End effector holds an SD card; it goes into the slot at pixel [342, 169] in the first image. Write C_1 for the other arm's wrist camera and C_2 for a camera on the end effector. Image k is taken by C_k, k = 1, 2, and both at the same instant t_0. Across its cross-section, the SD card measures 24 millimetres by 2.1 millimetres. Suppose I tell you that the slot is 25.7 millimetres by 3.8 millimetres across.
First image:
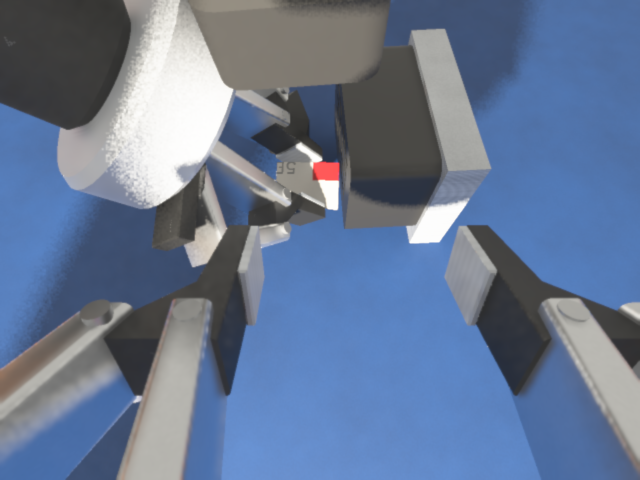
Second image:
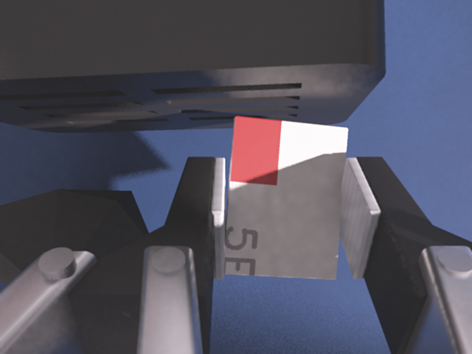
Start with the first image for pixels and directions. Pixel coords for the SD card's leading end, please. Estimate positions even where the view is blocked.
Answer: x=338, y=186

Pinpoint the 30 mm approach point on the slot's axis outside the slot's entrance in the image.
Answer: x=286, y=172

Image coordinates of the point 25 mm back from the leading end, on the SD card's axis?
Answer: x=289, y=184

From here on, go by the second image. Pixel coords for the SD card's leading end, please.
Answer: x=291, y=122

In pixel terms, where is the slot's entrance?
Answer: x=238, y=109

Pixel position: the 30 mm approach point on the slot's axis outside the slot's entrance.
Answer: x=239, y=249

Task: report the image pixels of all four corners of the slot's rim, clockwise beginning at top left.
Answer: x=177, y=110, x=298, y=105, x=298, y=109, x=182, y=113

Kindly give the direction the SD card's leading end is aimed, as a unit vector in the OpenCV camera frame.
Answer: [0.08, -1.00, 0.02]

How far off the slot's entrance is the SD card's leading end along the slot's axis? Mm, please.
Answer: 3 mm

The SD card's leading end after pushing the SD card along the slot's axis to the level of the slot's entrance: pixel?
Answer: x=291, y=106

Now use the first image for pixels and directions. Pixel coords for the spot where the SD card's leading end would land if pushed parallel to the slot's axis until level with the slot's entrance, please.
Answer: x=344, y=185

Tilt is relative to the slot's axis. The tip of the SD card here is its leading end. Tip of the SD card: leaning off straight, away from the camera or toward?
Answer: Toward

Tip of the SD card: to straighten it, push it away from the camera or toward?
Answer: Away

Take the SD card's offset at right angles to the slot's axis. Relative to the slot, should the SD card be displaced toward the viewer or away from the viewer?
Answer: Away from the viewer

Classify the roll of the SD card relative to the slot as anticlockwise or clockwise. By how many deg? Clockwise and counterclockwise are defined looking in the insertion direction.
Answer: clockwise, 16°

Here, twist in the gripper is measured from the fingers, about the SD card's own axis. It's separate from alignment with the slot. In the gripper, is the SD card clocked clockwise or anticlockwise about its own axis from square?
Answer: clockwise

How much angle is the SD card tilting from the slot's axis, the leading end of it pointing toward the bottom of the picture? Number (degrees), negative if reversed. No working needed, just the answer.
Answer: 4

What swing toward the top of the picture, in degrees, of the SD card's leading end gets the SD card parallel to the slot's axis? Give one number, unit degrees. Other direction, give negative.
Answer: 4
